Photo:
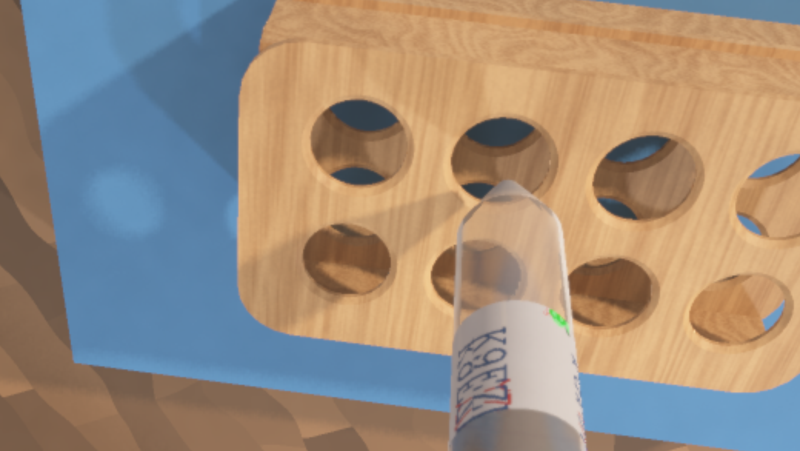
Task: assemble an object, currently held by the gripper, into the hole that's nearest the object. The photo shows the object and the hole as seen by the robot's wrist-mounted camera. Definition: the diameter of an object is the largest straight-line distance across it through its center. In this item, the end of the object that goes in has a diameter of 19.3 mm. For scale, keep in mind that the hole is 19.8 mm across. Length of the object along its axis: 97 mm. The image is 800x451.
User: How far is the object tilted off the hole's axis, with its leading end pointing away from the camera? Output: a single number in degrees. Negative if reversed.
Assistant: 0

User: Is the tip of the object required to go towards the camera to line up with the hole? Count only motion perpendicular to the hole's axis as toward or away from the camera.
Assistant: yes
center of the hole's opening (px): [500, 165]
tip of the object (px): [507, 190]
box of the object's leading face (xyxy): [494, 179, 519, 201]
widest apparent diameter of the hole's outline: 101 px
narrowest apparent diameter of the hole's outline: 87 px
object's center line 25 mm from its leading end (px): [510, 264]
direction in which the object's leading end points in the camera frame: [0.11, -0.67, 0.73]
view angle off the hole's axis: 30°
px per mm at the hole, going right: 5.1
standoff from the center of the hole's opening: 6.2 mm
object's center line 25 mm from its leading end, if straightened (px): [510, 264]
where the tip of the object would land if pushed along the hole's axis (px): [506, 174]
